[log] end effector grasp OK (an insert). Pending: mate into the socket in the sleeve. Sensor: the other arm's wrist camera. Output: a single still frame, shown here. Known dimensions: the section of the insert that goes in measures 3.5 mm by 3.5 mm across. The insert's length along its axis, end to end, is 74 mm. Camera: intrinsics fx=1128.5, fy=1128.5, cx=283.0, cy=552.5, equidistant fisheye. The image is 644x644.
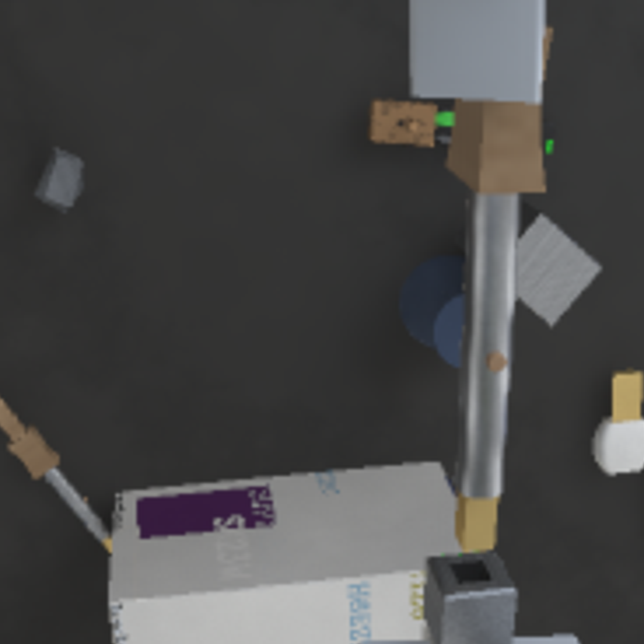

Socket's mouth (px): [471, 572]
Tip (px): [474, 542]
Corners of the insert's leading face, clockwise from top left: [454, 536], [484, 532], [493, 549], [463, 553]
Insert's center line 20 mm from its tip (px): [484, 376]
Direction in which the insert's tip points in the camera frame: [0.03, 0.83, 0.55]
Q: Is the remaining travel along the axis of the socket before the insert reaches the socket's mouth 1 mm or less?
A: No
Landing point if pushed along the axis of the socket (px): [471, 572]
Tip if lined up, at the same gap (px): [473, 542]
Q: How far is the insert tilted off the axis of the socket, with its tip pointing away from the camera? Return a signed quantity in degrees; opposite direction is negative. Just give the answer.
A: 0
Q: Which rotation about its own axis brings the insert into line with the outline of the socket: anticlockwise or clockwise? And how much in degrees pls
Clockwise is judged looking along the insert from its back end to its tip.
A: Hard to tell from this view: somewhere between 23 degrees clockwise and 24 degrees anticlockwise. A closer look or another angle would help.
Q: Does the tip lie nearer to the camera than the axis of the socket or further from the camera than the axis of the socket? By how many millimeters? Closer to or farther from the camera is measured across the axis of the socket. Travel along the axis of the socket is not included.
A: 0 mm
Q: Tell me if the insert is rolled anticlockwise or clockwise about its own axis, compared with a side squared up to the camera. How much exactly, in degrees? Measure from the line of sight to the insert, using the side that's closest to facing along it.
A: Unclear from this view: somewhere between 6 degrees anticlockwise and 53 degrees anticlockwise. I'd look again from closer, or from another side.
